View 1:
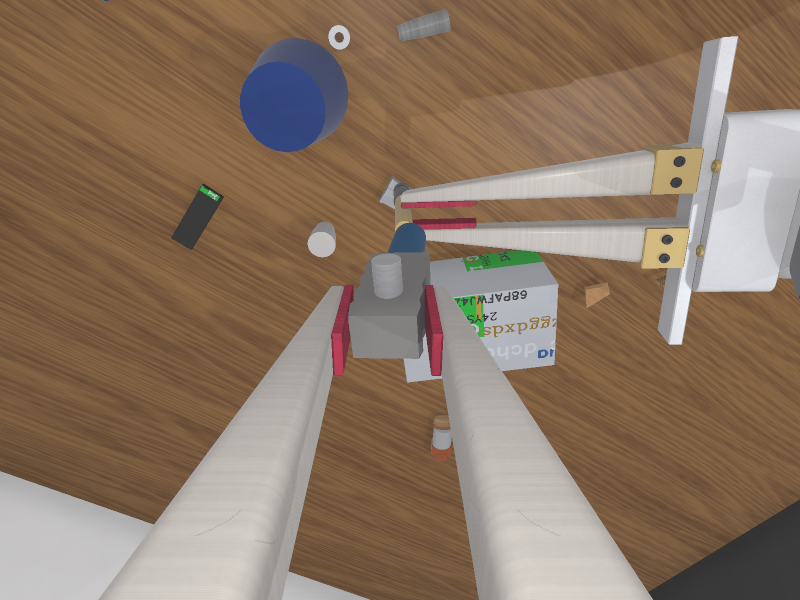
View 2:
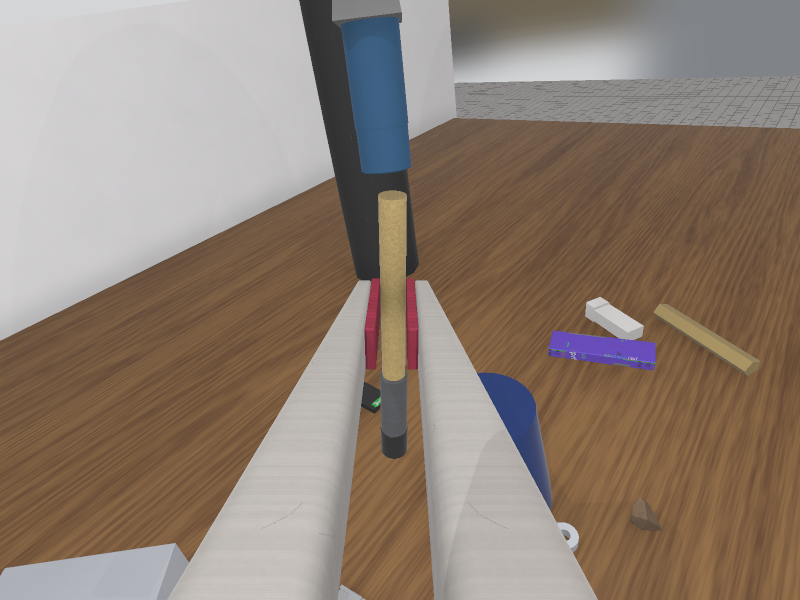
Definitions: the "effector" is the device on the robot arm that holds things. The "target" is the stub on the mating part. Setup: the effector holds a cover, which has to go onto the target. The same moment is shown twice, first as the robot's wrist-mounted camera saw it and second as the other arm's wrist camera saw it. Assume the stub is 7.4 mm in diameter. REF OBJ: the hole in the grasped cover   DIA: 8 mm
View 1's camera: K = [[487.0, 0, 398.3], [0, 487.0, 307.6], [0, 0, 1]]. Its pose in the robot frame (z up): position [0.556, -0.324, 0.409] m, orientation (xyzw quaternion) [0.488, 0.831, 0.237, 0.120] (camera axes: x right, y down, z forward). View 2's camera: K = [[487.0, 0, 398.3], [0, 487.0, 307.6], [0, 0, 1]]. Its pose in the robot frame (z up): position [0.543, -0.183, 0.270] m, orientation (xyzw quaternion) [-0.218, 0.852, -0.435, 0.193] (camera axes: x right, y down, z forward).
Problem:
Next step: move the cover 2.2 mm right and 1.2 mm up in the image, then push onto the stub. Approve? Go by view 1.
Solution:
Not yet. That move goes the wrong way. Swing the cover's back end 7 degrees right and 7 degrees up in the image, pivoting on its leading end. Move the cover 2.2 mm left and 1.2 mm up in the image. Then push it straight on.
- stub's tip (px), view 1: (404, 230)
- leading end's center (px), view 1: (410, 237)
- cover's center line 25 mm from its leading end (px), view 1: (403, 264)
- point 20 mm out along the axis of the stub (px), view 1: (405, 243)
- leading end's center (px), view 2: (386, 169)
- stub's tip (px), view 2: (392, 195)
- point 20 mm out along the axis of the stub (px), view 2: (391, 113)
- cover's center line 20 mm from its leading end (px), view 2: (376, 80)
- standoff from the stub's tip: 7.4 mm
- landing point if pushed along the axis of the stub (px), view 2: (387, 198)
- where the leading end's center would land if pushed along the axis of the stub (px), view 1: (409, 233)

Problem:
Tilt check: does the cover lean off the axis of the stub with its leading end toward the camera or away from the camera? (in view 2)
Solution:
toward
